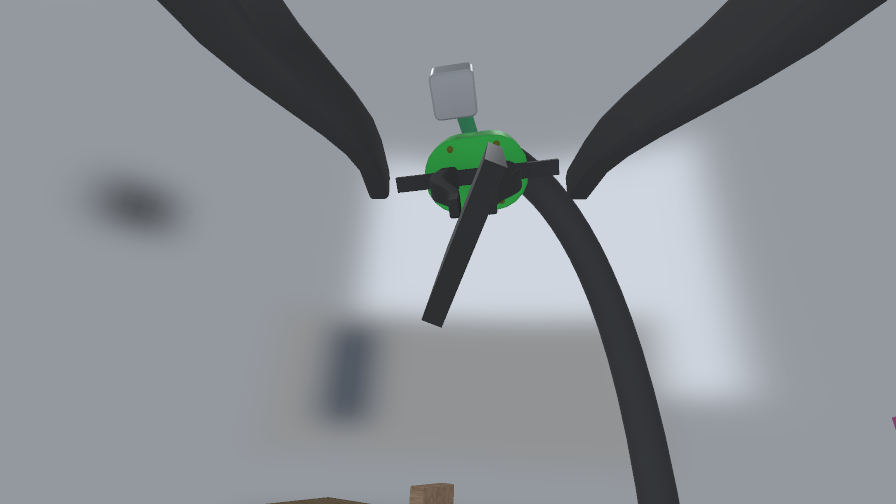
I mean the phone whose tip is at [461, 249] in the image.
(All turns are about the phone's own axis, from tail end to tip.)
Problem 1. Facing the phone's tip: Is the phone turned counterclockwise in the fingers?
no
